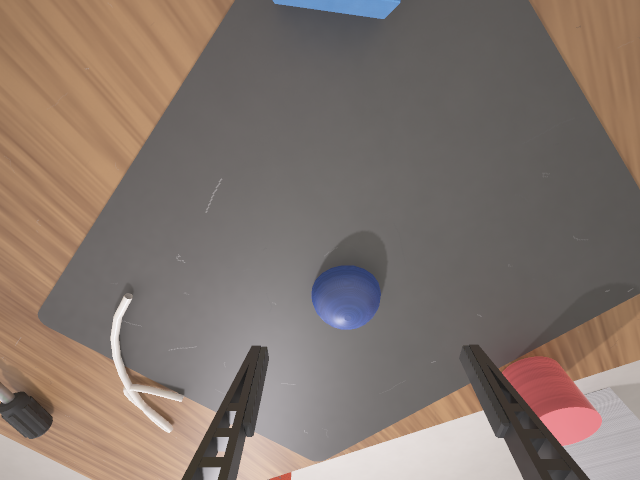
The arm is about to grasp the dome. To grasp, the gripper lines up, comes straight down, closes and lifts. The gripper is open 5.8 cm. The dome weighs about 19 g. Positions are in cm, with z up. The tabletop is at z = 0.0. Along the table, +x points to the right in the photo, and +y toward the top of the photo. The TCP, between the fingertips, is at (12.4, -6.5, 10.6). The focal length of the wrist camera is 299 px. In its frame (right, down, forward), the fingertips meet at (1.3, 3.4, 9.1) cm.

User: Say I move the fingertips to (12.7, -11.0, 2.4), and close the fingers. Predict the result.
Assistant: The fingers miss it, and close on air.

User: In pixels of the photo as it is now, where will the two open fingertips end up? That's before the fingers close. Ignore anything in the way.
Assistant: (301, 294) and (395, 293)

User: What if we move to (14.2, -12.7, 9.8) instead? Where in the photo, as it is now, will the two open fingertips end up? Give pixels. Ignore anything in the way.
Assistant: (324, 437) and (460, 438)

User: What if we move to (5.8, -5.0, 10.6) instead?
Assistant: (34, 312) and (234, 310)

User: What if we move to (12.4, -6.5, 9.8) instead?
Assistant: (272, 330) and (449, 329)
